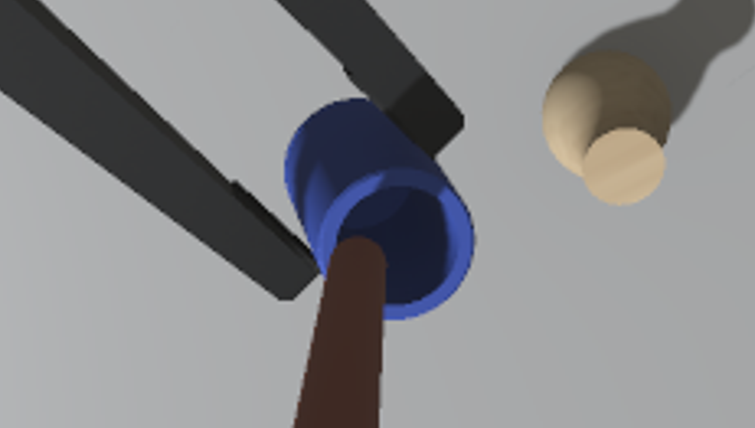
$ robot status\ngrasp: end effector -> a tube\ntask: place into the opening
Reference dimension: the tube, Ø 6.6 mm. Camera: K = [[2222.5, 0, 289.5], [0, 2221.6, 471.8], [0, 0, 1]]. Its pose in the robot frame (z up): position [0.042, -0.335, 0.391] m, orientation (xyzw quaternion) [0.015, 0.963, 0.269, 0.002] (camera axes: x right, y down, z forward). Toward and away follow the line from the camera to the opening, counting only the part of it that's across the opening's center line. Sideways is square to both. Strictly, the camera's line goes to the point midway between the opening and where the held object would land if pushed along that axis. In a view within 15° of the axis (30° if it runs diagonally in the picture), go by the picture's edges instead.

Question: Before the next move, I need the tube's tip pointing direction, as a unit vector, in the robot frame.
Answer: [-0.04, 0.30, -0.95]

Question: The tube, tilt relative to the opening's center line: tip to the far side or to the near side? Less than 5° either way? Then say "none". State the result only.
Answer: far side

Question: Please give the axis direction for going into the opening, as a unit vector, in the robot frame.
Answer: [0.12, 0.13, -0.98]

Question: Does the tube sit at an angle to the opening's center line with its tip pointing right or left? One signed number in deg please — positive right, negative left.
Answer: 4

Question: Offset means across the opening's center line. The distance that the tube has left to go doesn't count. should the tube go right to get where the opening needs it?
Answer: yes

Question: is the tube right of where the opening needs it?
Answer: no

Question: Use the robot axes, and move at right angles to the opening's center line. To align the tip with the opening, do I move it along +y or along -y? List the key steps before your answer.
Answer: Move right ≈ 5.0 mm, along [-0.90, -0.40, -0.16]
Move to the far side ≈ 0.7 mm, along [-0.42, 0.91, 0.07]
y: 5.0 × -0.4 + 0.7 × 0.91 = -1.4 mm
Answer: -y

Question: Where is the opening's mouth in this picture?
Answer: [397, 246]

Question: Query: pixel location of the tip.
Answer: [357, 265]

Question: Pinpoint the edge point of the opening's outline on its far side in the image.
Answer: [423, 298]

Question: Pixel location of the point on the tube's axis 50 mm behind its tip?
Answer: [346, 348]

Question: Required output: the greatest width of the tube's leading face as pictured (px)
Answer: 58 px

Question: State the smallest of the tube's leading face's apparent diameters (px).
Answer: 57 px

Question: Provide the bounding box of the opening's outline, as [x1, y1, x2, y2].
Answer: [335, 186, 458, 305]

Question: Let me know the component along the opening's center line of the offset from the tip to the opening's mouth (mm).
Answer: 1.5 mm

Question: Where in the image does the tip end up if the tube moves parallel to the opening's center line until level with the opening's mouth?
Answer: [355, 261]

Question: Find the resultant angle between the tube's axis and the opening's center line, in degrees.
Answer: 14°
